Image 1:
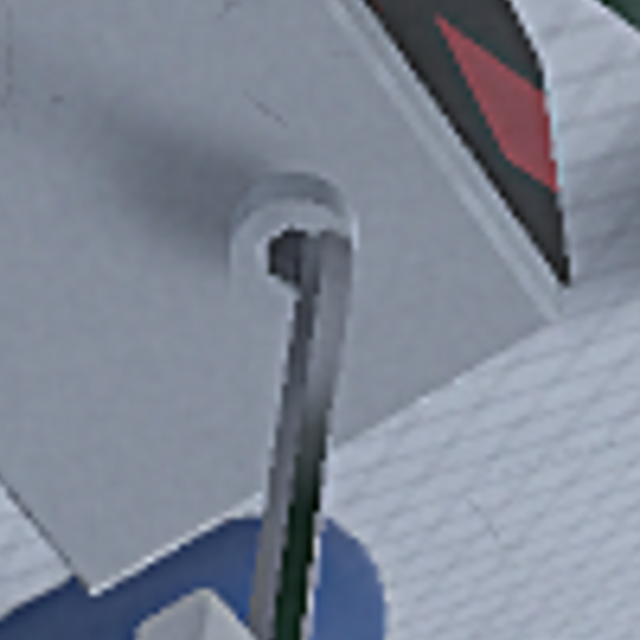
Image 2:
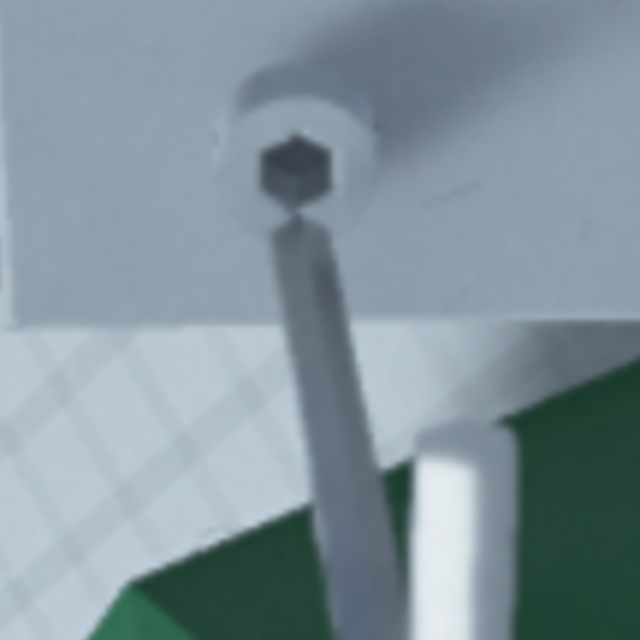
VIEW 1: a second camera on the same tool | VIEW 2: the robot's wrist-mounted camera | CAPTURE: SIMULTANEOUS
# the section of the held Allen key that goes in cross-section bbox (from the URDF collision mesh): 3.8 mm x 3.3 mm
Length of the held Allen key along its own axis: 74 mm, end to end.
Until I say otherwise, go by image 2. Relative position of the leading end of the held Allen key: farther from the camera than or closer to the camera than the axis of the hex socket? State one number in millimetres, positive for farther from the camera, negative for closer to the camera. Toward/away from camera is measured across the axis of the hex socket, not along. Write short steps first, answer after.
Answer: Image 2: leading end at [299, 244], hex socket at [298, 173]
Image 1: leading end at [329, 252], hex socket at [293, 258]
Let g be the gap along the axis, d the offset away from image 2's camera, and s the offset to the right in image 2
s ≈ -0.2 mm
In image 2 it looks 3.8 mm out along the axis: 0.43 g + 0.9 d = 3.8
In image 1 it looks -0.5 mm out along the axis: 0.43 g - 0.58 d - 0.7 s = -0.5
Solving: g = 2.6 mm, d = 3.0 mm
Final answer: 3.0
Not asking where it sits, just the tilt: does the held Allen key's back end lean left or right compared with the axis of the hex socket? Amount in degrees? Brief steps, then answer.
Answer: Leading end at [299, 244]
30 mm back along its center line: [348, 503]
If it were straight, that would be at [321, 522]
The difference has a component of 28.3 px right
At about 20.53 px/mm, that's 28.3 / 20.53 = 1.4 mm
Its back end leans asin(1.4 / 30) = 3° that way, so its leading end points left
Final answer: 3 deg right
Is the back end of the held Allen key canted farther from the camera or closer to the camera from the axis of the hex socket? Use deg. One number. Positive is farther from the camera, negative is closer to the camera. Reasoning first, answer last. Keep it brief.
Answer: Leading end at [299, 244]
30 mm back along its center line: [348, 503]
If it were straight, that would be at [321, 522]
The difference has a component of 16.4 px closer to the camera
At about 17.8 px/mm, that's 16.4 / 17.8 = 0.9 mm
Its back end leans asin(0.9 / 30) = 2° that way, so its leading end points farther from the camera
Final answer: -2
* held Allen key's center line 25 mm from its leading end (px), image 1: [307, 414]
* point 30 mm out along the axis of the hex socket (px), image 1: [287, 463]
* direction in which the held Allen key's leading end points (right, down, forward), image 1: [0.11, -0.51, 0.85]
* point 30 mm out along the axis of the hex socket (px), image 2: [320, 442]
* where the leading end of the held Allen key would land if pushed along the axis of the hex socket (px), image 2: [298, 224]
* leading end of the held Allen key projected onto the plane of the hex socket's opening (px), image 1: [329, 236]
